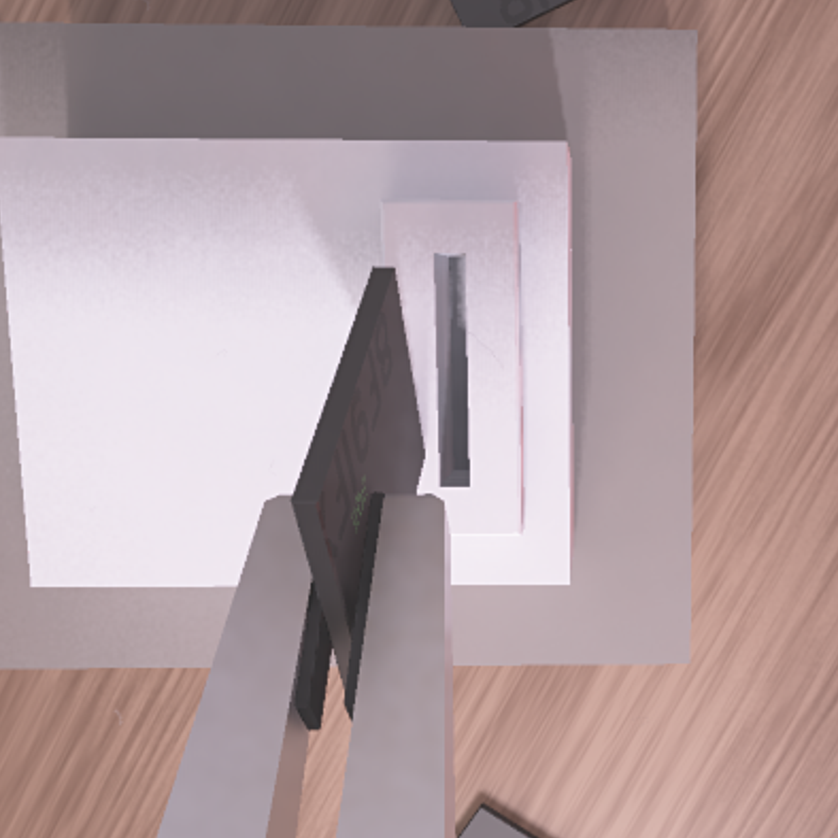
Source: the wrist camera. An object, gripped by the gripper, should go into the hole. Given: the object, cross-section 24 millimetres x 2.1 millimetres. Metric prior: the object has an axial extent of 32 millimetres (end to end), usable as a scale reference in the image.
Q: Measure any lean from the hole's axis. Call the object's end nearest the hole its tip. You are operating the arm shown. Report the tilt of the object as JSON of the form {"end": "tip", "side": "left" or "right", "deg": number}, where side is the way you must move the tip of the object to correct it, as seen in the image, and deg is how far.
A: {"end": "tip", "side": "left", "deg": 3}
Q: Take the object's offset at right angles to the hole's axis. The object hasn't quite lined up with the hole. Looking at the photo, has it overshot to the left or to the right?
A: It has overshot to the left.
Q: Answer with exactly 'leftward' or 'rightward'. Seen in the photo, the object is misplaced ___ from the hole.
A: leftward
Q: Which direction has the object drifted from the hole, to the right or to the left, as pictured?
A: It has drifted to the left.
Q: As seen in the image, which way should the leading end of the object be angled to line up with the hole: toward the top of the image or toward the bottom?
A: bottom
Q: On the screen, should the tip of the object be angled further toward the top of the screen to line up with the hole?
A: No
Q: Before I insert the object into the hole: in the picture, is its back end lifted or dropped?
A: Dropped
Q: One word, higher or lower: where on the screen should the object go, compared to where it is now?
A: lower
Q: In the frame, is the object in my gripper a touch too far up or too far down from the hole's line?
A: up
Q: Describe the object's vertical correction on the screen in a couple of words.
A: Move it down
